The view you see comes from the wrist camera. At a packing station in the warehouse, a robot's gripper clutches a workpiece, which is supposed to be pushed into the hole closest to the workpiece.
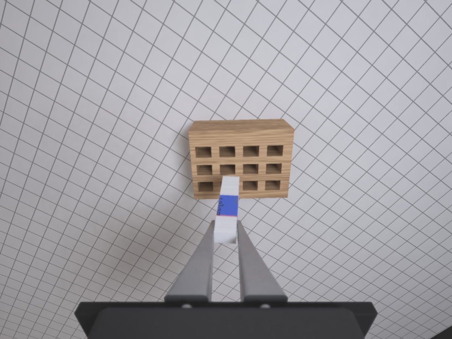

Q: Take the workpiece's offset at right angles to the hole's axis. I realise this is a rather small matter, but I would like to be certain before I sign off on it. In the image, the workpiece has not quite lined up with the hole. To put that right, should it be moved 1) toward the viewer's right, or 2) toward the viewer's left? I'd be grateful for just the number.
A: 2
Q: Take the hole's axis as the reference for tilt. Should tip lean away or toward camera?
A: away
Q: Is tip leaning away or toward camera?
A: toward
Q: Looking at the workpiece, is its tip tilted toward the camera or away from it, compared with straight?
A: toward
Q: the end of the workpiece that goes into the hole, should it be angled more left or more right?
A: left
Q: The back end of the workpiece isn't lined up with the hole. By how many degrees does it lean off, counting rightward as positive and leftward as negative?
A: -5.0°
